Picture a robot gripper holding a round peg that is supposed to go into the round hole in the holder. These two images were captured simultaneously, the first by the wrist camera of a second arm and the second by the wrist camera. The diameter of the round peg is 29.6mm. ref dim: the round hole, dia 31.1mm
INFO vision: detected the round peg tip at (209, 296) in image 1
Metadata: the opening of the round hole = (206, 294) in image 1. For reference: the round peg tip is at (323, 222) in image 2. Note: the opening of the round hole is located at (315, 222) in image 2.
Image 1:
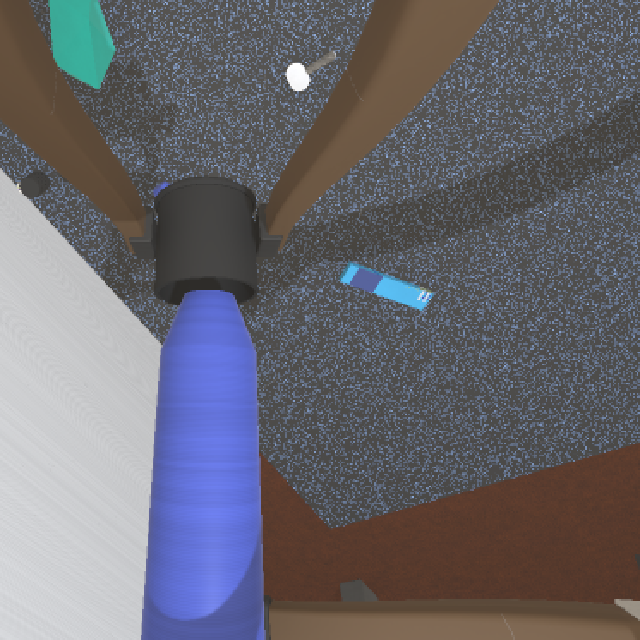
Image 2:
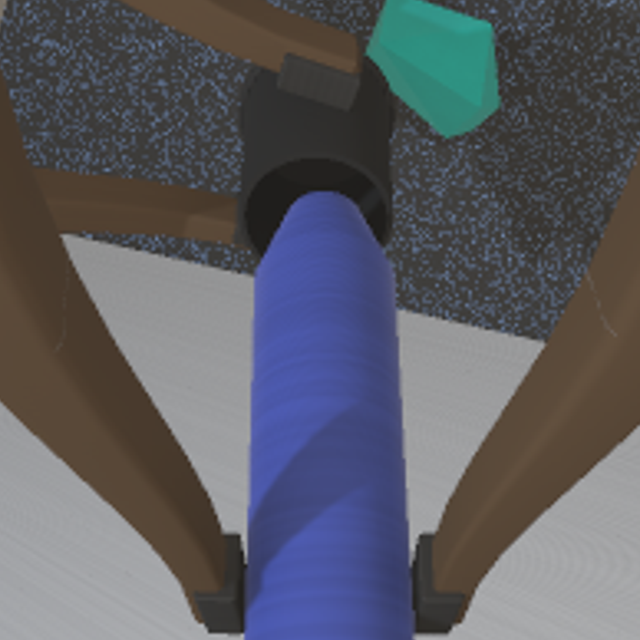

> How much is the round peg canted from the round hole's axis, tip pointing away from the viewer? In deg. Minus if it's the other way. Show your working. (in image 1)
If it were straight, the round peg would be seen about 73° from end-on
It's seen about 75° from end-on
Its back end leans 75 - 73 = 2° away from the viewer, so its tip points toward the viewer
Final answer: -2
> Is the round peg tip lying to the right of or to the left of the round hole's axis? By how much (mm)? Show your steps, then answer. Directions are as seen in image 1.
Tip at (209, 296), round hole at (206, 294)
Gap along the axis ≈ 0.5 mm
Pushed straight in, it lands at (209, 295)
Its miss has a component of 2.5 px to the right
Scale that way ≈ 3.06 px/mm
Offset = 2.5 / 3.06 = 0.8 mm
Final answer: right, 0.8 mm
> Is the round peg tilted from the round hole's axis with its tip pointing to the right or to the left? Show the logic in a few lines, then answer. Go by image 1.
Tip at (209, 296)
50 mm back along its center line: (205, 474)
If it were straight, that would be at (212, 474)
The difference has a component of 6.4 px to the left
At about 3.65 px/mm, that's 6.4 / 3.65 = 1.8 mm
Its back end leans asin(1.8 / 50) = 2° that way, so its tip points to the right
Final answer: right
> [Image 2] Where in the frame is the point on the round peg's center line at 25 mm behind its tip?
(325, 315)
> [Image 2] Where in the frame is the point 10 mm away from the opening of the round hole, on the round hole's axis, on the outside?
(315, 256)
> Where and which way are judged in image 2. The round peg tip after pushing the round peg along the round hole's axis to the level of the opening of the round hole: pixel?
(323, 221)
